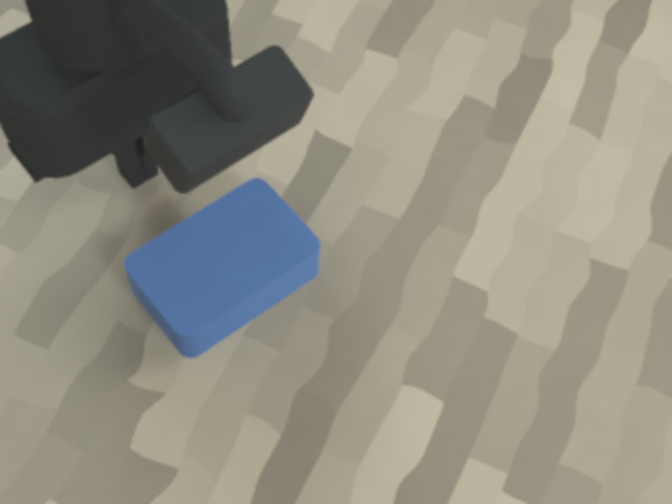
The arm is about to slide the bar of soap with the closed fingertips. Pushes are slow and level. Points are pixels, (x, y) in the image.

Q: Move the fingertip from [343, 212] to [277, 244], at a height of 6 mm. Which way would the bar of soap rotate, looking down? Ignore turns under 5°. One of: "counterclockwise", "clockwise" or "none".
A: none
